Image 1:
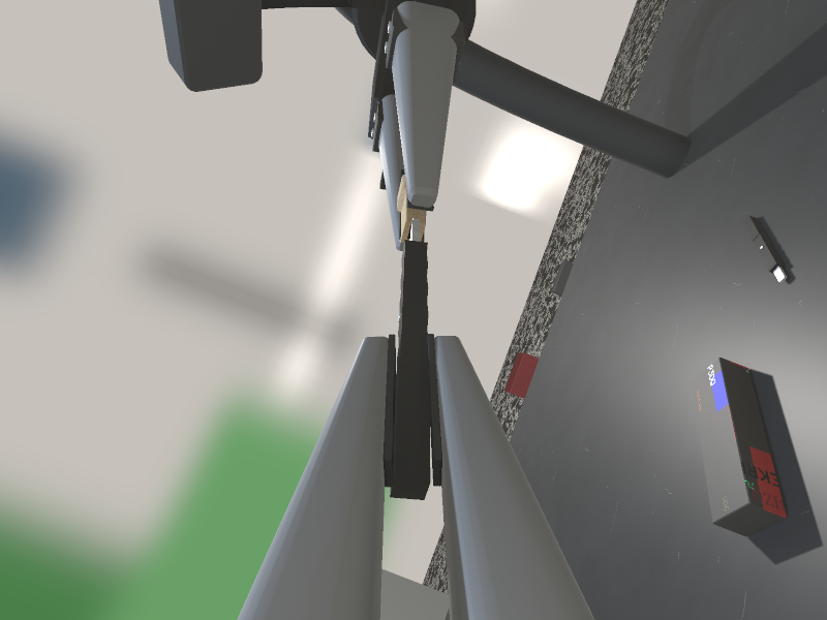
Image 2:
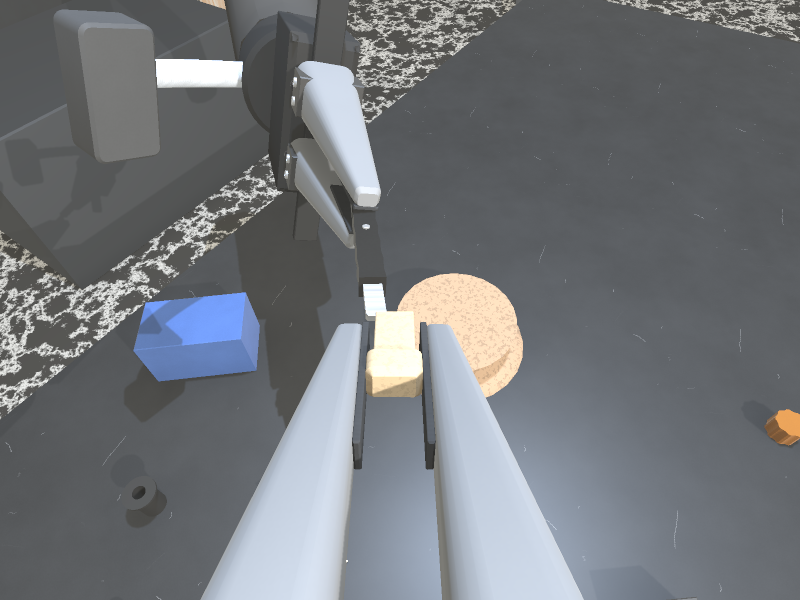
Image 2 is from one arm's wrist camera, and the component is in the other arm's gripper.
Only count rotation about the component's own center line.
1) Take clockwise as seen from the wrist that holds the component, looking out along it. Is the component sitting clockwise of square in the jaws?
Yes

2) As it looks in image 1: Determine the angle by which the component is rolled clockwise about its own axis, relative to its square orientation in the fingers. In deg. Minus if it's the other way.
+9

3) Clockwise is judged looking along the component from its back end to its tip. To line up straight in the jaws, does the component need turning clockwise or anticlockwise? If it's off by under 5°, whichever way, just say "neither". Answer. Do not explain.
Anticlockwise

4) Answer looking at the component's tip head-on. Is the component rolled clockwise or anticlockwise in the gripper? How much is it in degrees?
9° anticlockwise

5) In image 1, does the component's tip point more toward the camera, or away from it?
Away
